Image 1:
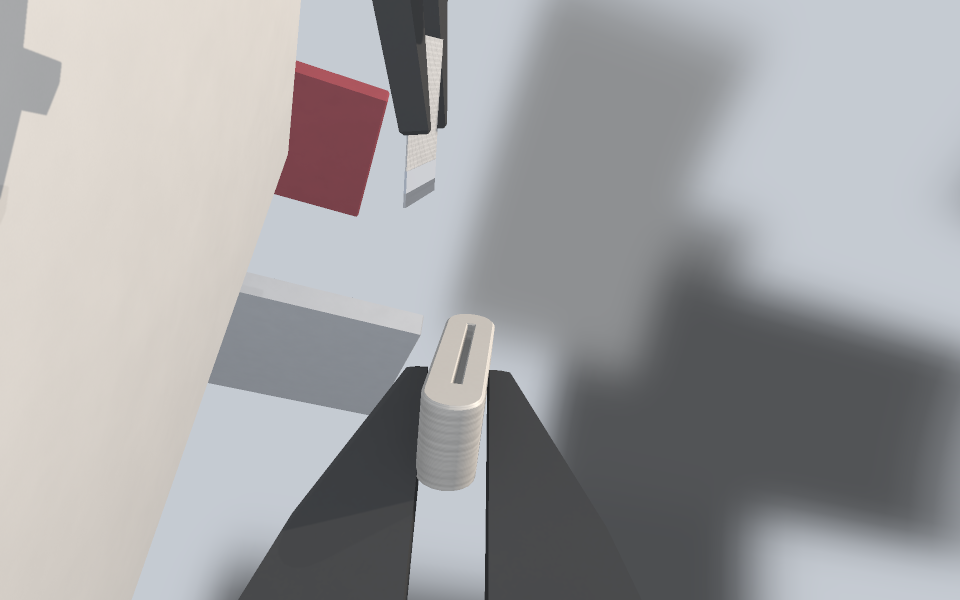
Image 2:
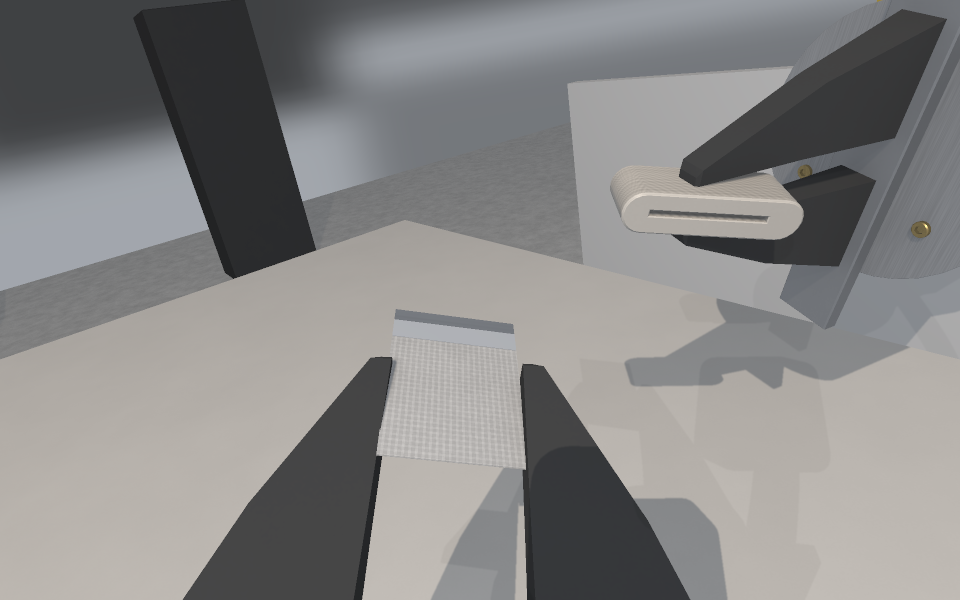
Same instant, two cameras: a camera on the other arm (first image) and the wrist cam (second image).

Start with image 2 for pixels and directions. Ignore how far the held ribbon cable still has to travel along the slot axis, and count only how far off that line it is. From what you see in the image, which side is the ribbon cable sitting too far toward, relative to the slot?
The left

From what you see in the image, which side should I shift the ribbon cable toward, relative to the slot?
The right

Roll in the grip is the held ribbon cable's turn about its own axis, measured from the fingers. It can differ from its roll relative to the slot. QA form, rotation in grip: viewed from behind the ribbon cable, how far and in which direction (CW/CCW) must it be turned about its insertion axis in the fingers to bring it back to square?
7° CCW

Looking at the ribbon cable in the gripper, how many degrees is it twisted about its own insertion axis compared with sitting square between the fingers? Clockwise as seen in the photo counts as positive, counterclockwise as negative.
7°

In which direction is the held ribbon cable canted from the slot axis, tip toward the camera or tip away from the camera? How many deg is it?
Toward, 1 degree

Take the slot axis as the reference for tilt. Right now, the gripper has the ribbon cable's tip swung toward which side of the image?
Left

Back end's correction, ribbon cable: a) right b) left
b

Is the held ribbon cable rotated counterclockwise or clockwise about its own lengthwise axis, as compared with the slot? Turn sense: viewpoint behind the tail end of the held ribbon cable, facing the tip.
Clockwise
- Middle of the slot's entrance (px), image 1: [464, 350]
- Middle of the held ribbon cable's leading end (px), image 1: [419, 198]
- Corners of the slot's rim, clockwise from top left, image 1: [467, 323], [474, 324], [461, 383], [452, 382]
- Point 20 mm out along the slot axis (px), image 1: [474, 257]
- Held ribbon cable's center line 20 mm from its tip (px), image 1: [423, 129]
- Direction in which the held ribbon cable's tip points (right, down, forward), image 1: [-0.09, 0.92, 0.38]
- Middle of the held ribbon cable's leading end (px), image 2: [454, 317]
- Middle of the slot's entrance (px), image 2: [708, 216]
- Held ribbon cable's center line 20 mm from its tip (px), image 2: [454, 373]
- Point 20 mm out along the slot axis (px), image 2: [735, 258]
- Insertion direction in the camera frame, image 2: [0.01, -0.60, 0.80]
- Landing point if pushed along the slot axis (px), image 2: [457, 274]
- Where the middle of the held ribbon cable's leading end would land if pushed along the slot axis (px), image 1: [415, 260]

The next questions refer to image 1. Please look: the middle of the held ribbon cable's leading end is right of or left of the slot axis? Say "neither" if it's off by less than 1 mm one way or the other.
Left

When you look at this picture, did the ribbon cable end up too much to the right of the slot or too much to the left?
left
